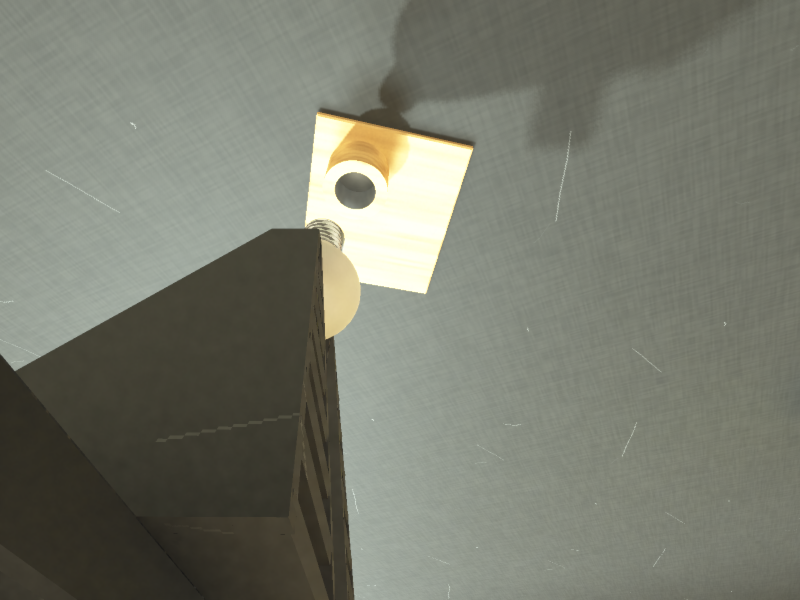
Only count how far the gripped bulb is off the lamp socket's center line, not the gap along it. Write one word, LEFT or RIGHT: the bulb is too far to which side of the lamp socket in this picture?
LEFT
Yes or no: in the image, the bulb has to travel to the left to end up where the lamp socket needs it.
No
